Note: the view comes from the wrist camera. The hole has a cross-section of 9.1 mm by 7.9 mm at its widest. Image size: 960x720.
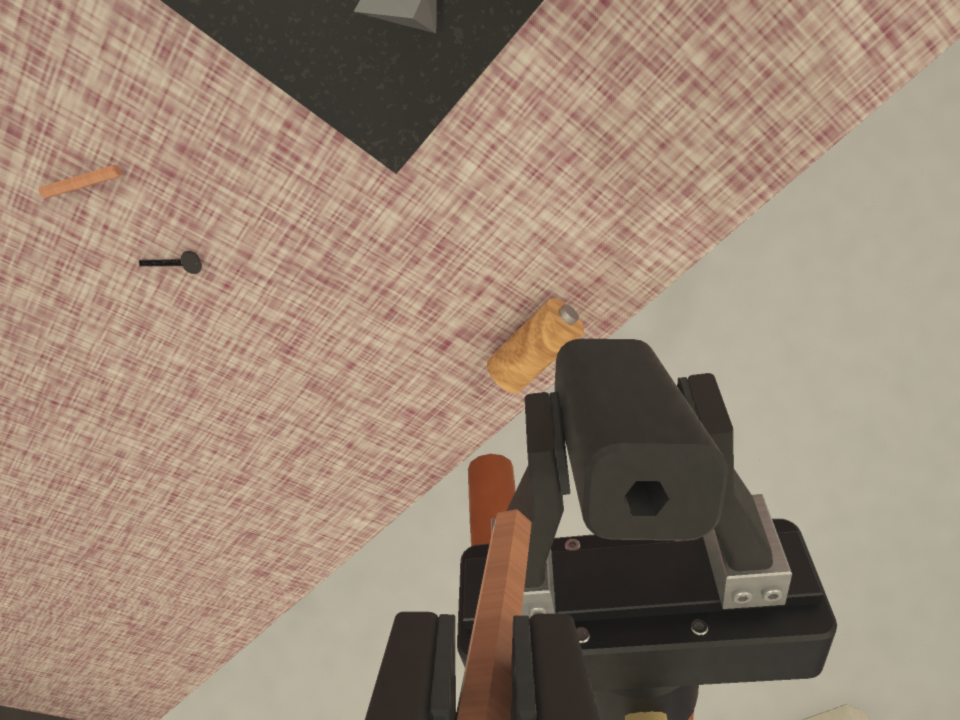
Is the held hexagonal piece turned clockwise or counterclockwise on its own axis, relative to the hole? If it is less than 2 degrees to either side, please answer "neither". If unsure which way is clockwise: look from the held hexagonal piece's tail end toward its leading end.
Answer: counterclockwise
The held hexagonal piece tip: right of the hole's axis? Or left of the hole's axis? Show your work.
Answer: Leading end at [512, 524], hole at [645, 498]
Gap along the axis ≈ 0.8 mm
Pushed straight in, it lands at [512, 521]
Its miss has a component of 135.8 px left
Scale that way ≈ 5.12 px/mm
Offset = 135.8 / 5.12 = 26.5 mm
Final answer: left
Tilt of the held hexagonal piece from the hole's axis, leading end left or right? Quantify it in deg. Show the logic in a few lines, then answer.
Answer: Leading end at [512, 524]
30 mm back along its center line: [495, 633]
If it were straight, that would be at [518, 634]
The difference has a component of 22.2 px left
At about 6.35 px/mm, that's 22.2 / 6.35 = 3.5 mm
Its tail end leans asin(3.5 / 30) = 7° that way, so its leading end points right
Final answer: right, 7 degrees
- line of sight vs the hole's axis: 34 degrees
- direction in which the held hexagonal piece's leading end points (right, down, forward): [0.14, -0.36, 0.92]
